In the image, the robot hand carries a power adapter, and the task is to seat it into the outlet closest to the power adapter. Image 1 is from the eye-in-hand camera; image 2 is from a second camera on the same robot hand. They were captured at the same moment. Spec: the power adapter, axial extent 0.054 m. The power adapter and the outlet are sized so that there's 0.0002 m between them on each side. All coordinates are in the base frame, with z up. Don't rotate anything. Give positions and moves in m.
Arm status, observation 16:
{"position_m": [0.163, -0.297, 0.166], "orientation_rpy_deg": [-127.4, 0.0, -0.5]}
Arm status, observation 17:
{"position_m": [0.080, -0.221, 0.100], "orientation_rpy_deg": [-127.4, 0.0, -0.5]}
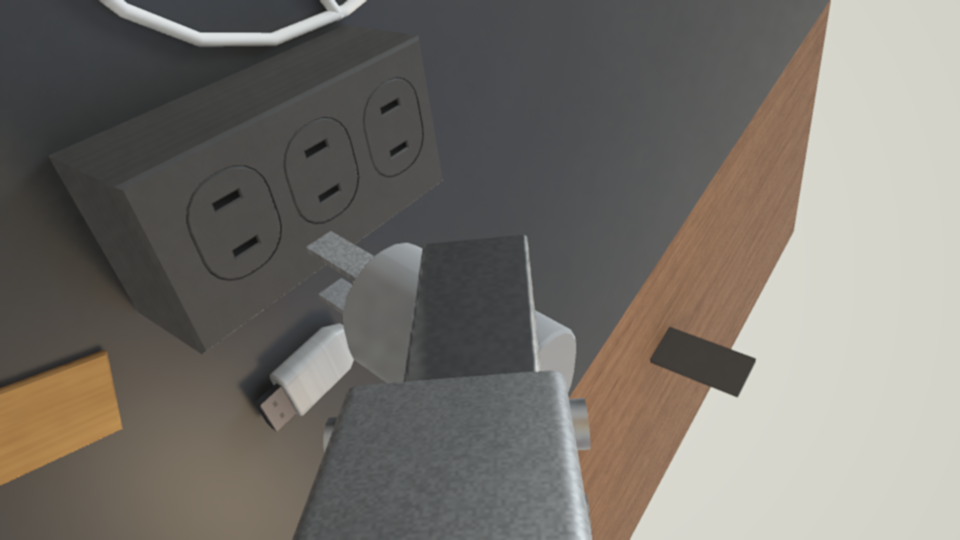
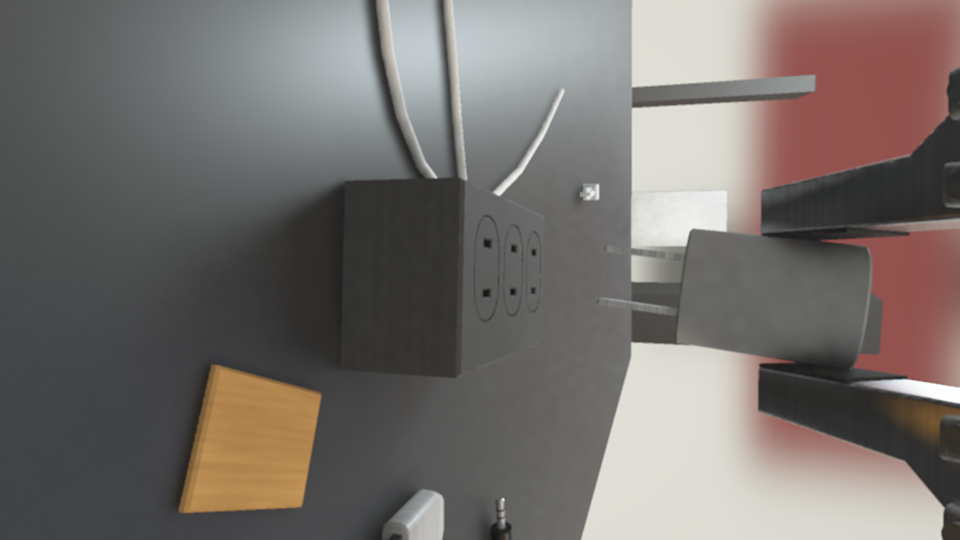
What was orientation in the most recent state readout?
[-127.4, 0.0, -0.5]
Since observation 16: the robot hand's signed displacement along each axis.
[-0.083, 0.076, -0.066]
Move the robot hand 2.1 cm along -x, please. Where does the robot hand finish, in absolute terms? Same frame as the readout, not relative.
[0.059, -0.221, 0.100]
